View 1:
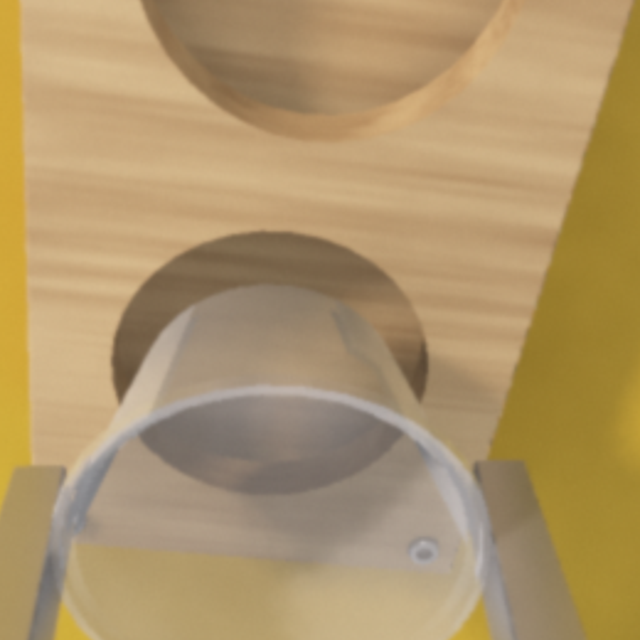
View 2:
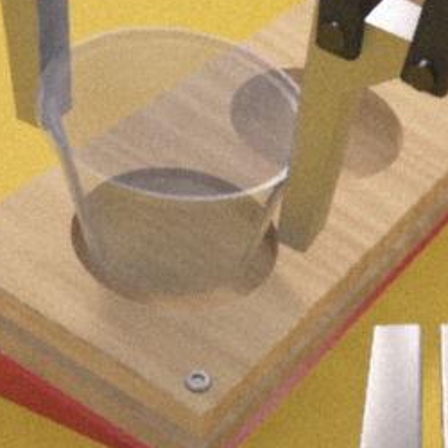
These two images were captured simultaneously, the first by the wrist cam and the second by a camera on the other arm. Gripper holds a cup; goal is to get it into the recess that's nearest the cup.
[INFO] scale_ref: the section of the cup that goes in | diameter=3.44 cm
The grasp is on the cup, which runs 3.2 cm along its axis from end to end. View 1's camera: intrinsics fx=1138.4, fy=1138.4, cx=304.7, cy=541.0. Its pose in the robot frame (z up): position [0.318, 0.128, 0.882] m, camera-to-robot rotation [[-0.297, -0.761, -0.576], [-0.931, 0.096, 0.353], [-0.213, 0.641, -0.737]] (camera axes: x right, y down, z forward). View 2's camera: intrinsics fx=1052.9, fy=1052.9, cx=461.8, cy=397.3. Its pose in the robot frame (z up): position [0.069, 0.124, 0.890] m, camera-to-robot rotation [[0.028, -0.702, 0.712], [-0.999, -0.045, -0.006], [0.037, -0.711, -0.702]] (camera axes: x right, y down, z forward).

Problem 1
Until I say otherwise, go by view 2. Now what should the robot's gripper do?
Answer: It's lined up and straight, so slide it straight in.
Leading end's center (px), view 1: [270, 398]
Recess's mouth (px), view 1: [270, 375]
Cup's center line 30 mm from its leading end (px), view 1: [272, 553]
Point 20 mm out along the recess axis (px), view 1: [271, 470]
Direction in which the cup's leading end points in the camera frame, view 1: [-0.03, -0.68, 0.73]
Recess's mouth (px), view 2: [177, 235]
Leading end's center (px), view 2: [172, 233]
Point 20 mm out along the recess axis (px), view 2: [182, 161]
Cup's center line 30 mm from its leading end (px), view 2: [179, 117]
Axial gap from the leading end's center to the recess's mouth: 2.1 mm
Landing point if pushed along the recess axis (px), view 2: [171, 241]
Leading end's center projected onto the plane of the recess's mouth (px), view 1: [270, 389]
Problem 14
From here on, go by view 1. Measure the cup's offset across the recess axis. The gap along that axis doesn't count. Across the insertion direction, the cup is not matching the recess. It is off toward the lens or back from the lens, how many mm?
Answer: Back from the lens, 2.2 mm.
